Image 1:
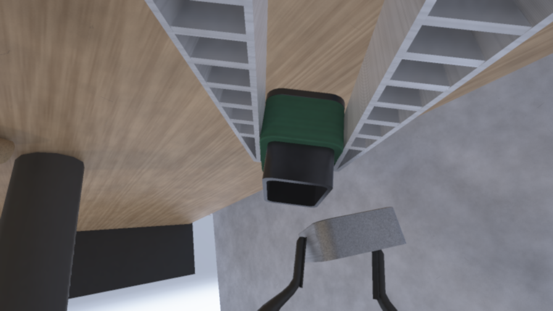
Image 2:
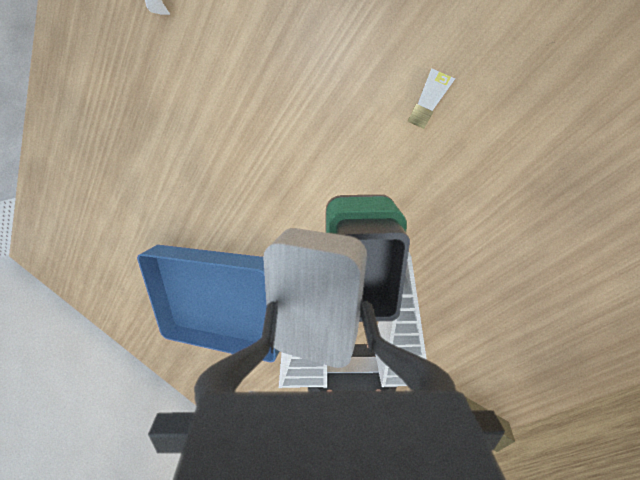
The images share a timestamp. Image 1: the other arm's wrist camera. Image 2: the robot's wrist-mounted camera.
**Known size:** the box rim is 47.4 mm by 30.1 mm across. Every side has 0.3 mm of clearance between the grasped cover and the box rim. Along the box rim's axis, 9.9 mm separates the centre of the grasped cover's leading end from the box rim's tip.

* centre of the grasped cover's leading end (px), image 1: (338, 222)
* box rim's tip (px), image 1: (293, 195)
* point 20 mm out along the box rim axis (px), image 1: (289, 237)
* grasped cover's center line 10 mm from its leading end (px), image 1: (344, 243)
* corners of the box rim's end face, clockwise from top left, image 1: (261, 176), (335, 185), (316, 208), (264, 201)
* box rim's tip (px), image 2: (371, 281)
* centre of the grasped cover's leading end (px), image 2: (320, 288)
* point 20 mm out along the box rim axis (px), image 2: (380, 309)
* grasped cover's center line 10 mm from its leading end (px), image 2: (312, 303)
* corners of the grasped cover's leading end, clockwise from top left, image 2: (279, 225), (369, 239), (356, 345), (282, 326)
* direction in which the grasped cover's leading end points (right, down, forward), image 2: [0.32, -0.43, 0.84]
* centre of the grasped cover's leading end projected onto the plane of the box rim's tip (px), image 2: (319, 276)
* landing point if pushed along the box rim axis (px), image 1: (339, 202)
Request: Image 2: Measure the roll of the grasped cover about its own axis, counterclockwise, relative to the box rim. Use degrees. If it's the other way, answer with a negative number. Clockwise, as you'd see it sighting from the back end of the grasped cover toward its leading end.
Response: -2
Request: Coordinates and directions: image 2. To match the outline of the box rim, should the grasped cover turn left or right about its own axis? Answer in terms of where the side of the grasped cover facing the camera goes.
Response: left
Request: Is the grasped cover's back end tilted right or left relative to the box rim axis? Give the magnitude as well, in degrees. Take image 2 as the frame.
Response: 18 degrees left
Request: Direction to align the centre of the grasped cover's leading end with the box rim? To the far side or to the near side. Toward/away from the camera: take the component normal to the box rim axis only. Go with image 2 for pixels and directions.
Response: far side
